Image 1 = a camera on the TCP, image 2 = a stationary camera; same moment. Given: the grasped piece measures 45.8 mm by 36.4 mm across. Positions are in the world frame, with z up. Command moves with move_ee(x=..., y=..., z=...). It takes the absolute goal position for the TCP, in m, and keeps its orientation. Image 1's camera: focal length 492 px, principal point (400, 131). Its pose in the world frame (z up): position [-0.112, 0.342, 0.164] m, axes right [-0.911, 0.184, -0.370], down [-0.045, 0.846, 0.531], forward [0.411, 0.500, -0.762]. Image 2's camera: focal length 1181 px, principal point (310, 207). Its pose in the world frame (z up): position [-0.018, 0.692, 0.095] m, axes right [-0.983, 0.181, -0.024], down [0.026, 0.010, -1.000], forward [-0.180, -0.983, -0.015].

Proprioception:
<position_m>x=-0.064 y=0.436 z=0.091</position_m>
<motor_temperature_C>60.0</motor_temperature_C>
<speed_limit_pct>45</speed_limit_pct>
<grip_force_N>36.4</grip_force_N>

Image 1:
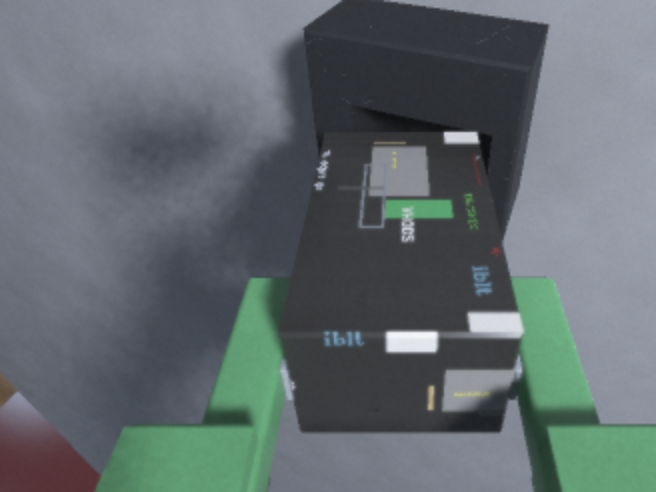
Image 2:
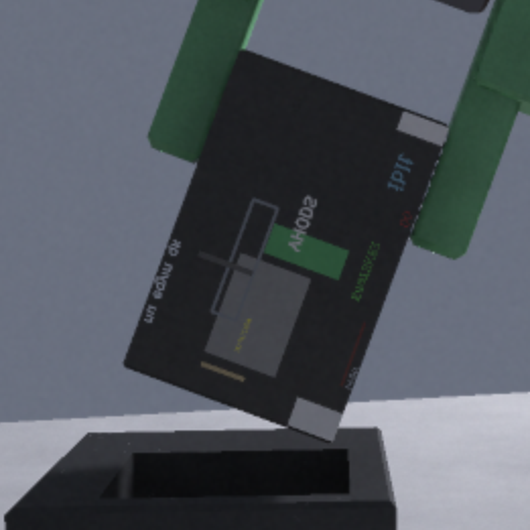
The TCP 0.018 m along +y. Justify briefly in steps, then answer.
Now at x=-0.064 y=0.436 z=0.091
Move by x=0.000 y=0.018 z=0.000
x: -0.064 + 0.000 = -0.064
y: 0.436 + 0.018 = 0.454
z: 0.091 + 0.000 = 0.091
=> move_ee(x=-0.064, y=0.454, z=0.091)
